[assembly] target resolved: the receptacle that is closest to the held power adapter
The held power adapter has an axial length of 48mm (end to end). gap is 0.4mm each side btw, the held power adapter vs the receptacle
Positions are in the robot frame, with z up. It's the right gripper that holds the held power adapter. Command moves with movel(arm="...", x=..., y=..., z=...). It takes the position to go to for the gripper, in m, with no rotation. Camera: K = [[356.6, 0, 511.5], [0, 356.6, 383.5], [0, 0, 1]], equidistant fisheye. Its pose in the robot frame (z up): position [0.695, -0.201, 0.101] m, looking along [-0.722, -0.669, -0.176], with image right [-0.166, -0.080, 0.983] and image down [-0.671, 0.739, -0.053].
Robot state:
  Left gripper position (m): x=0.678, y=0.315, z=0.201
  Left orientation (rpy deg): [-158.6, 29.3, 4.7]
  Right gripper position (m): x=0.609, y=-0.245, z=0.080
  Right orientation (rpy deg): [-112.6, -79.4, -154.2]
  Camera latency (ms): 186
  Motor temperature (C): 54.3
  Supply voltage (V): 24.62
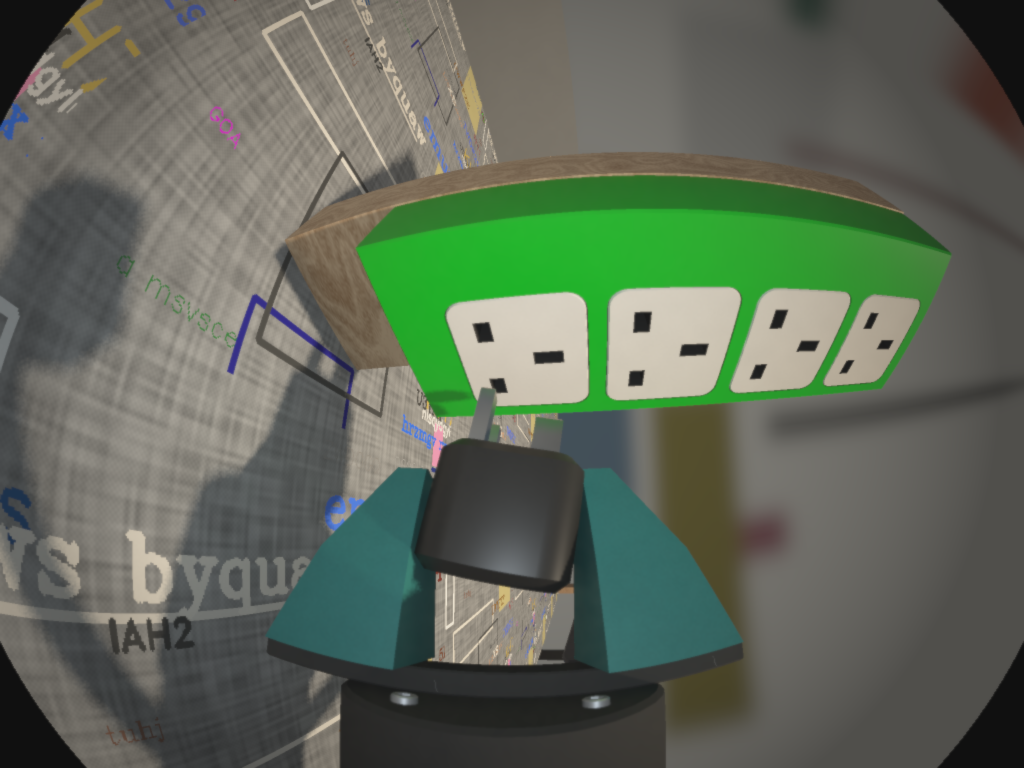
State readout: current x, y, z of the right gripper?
x=0.609, y=-0.245, z=0.080
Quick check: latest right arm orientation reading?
[-112.6, -79.4, -154.2]
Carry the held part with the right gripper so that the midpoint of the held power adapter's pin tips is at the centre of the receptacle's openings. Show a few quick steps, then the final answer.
Now at x=0.609, y=-0.245, z=0.080
Move by x=0.012, y=-0.012, z=0.001
x: 0.609 + 0.012 = 0.621
y: -0.245 - 0.012 = -0.257
z: 0.080 + 0.001 = 0.081
Answer: movel(arm="right", x=0.621, y=-0.257, z=0.081)
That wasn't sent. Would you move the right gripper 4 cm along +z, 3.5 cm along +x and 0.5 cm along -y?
movel(arm="right", x=0.644, y=-0.250, z=0.120)
